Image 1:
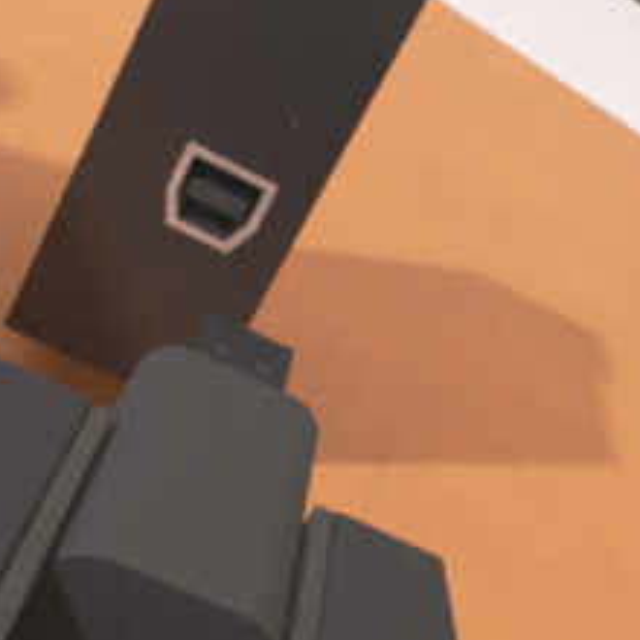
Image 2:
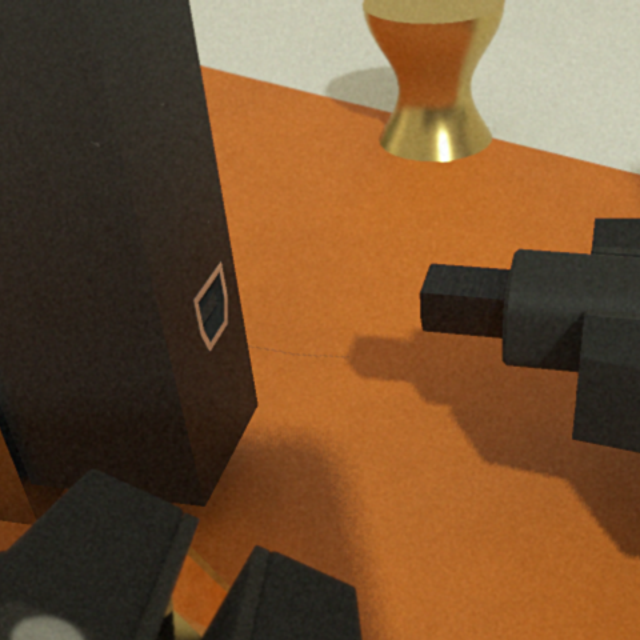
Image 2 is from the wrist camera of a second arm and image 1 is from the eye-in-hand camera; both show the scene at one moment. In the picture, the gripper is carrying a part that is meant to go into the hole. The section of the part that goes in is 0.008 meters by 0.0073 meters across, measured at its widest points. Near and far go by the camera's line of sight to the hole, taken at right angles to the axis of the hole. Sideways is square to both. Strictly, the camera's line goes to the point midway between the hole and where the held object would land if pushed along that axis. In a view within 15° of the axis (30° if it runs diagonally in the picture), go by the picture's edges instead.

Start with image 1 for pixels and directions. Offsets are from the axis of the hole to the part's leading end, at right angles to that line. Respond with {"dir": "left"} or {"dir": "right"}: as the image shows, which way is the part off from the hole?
{"dir": "right"}

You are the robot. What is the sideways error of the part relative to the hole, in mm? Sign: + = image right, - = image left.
+7.4 mm

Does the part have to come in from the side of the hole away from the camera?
Yes

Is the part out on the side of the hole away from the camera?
Yes

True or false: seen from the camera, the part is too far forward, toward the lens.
False
